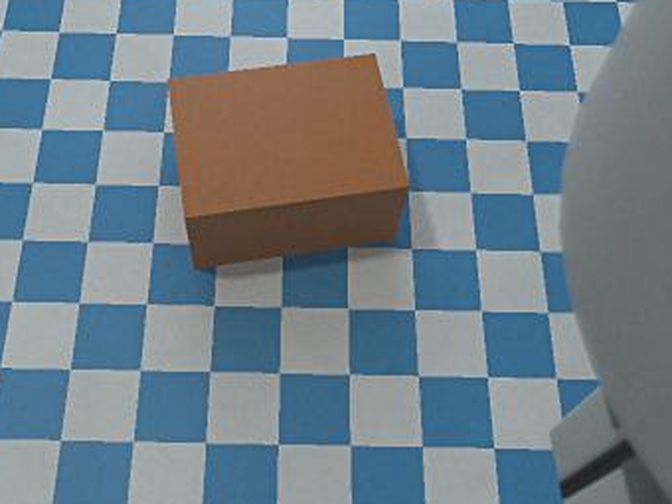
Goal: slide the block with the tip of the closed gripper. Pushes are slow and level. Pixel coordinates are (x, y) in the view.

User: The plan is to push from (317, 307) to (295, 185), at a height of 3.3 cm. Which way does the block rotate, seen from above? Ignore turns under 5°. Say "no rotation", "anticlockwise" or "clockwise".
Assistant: no rotation
